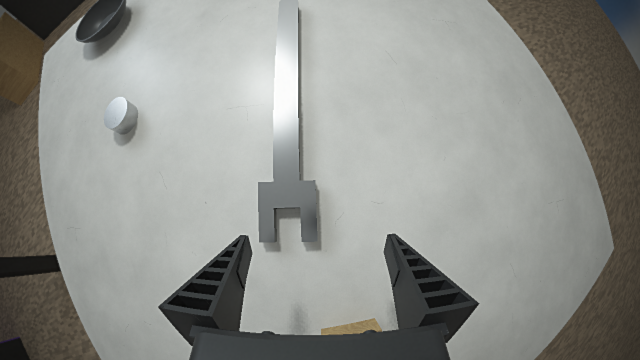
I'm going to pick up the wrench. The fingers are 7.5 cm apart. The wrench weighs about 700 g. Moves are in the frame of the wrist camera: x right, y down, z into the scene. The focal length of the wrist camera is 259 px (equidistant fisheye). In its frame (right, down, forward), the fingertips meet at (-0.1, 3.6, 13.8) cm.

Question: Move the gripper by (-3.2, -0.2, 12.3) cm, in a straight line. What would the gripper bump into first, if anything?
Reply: The table

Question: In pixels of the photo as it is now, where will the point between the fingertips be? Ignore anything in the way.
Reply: (287, 213)

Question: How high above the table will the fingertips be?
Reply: -3.6 cm
